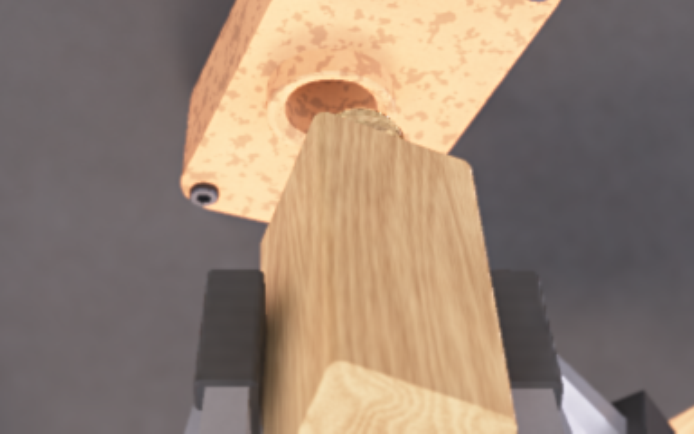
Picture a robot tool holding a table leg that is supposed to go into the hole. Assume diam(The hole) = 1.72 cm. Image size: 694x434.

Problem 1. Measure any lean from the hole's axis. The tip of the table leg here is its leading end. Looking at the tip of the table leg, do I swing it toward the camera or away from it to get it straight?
Toward

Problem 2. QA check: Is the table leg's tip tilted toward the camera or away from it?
The tip is tilted 26° away from the camera.

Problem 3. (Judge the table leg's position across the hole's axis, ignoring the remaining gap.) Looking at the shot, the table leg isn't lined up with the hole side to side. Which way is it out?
Right

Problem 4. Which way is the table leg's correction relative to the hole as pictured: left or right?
Left

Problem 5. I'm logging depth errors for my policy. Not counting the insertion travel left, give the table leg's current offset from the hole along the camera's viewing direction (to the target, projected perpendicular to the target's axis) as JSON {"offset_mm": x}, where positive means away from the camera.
{"offset_mm": -7}
